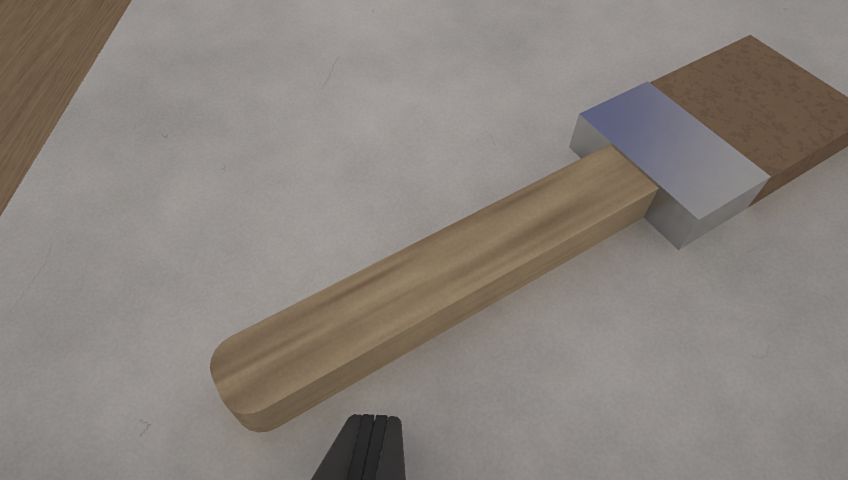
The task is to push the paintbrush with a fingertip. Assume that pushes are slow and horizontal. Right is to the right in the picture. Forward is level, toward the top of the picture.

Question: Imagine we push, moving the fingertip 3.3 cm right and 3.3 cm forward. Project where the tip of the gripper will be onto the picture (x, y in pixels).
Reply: (521, 284)

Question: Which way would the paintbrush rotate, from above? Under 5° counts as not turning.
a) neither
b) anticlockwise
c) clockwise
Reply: a
